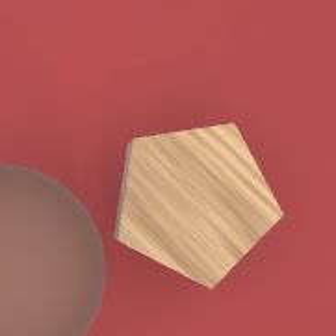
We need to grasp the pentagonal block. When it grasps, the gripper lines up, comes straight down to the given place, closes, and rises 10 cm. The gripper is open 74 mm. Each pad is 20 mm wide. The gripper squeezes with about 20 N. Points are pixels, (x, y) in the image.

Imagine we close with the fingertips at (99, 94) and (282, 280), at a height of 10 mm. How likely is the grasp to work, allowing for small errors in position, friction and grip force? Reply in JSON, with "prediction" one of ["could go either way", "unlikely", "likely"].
{"prediction": "likely"}
